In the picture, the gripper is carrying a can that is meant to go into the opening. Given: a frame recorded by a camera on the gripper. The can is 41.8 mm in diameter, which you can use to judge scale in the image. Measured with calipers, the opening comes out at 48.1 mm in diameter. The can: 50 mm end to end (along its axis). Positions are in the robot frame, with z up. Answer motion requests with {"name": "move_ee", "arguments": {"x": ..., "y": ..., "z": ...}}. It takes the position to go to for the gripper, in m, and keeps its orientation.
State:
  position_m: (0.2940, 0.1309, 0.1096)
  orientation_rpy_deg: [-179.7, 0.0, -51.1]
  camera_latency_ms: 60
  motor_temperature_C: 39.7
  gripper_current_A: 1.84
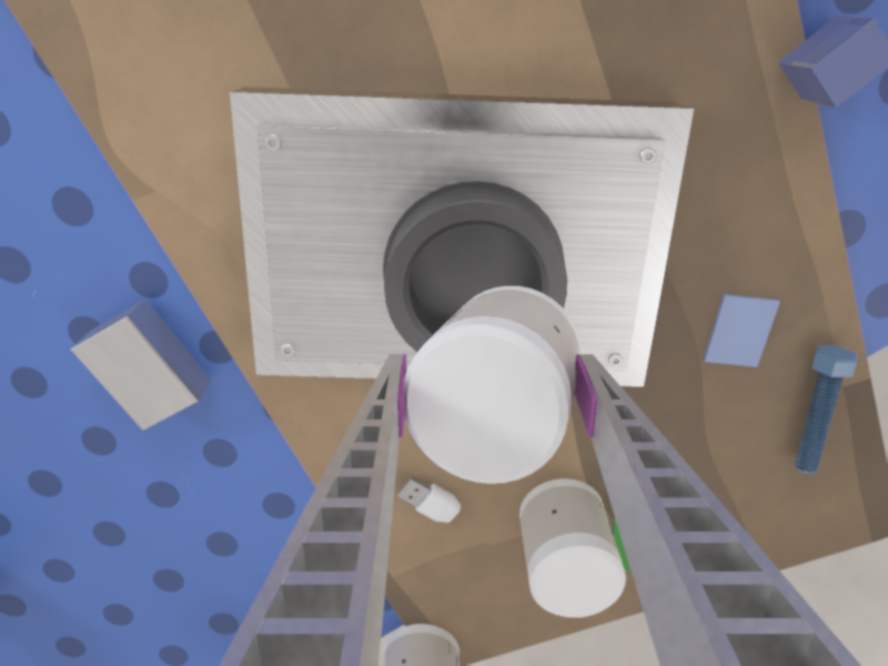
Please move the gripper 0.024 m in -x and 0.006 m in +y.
{"name": "move_ee", "arguments": {"x": 0.2700, "y": 0.1369, "z": 0.1096}}
